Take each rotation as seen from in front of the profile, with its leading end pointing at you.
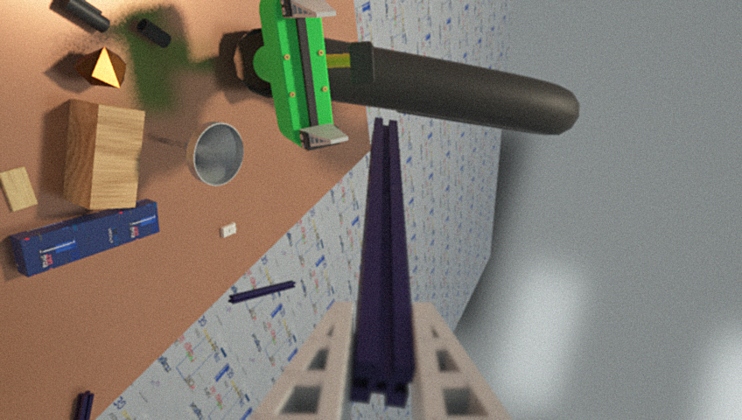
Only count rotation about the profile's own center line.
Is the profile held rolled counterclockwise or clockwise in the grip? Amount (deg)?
9.5° counterclockwise
